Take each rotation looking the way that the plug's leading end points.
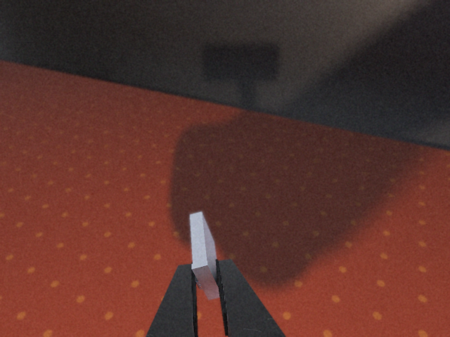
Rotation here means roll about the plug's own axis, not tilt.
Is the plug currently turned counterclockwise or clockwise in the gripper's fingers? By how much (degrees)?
counterclockwise, 12 degrees
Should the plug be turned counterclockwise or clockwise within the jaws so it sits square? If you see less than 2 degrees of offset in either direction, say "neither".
clockwise
